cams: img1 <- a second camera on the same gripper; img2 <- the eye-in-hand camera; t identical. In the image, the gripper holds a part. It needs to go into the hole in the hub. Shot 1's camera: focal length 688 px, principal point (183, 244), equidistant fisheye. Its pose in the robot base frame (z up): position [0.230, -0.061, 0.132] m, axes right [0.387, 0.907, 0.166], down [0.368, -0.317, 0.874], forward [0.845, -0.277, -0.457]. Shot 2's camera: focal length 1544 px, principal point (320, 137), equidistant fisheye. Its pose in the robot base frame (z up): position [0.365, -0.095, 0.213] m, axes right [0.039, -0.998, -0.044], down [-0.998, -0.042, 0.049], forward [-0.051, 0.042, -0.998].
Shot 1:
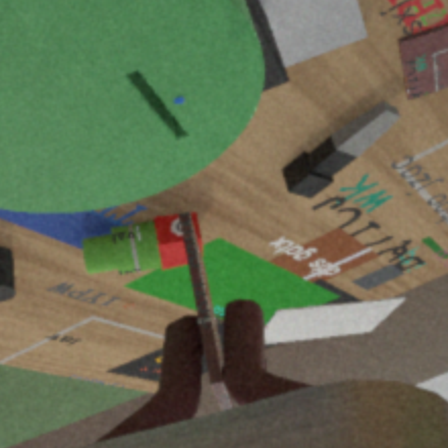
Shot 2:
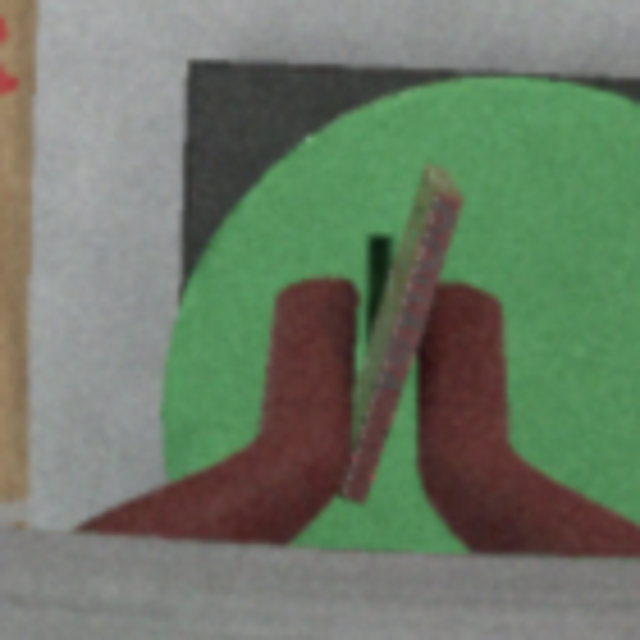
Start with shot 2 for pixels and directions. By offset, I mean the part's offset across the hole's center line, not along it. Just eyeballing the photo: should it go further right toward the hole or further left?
It should go further left.

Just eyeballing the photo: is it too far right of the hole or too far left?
It's too far right.
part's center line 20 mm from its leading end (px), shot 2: (399, 324)
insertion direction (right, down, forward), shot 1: [-0.17, -0.87, 0.46]
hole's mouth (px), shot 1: (159, 107)
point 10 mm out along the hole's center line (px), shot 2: (375, 363)
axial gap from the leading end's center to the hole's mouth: 25.9 mm
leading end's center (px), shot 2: (397, 287)

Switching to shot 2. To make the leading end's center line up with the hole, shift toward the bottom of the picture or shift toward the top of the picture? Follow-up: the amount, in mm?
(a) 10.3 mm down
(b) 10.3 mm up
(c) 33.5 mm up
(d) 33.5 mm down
a

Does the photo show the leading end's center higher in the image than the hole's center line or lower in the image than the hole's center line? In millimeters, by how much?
higher, 10.3 mm
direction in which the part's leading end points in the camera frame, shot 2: [0.04, -0.05, 1.00]

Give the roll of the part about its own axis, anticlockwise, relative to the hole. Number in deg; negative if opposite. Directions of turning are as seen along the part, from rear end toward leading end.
-15

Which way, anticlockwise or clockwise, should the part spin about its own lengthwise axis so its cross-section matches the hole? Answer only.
anticlockwise
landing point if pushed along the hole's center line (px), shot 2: (396, 253)
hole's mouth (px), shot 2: (375, 345)
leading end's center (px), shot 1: (192, 241)

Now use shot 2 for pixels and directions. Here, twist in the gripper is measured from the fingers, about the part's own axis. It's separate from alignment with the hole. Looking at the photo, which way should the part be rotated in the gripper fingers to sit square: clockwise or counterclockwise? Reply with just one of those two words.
counterclockwise

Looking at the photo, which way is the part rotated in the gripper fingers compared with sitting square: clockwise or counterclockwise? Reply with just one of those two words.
clockwise
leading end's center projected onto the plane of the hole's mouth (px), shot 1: (171, 136)
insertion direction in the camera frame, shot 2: [0.04, -0.05, 1.00]
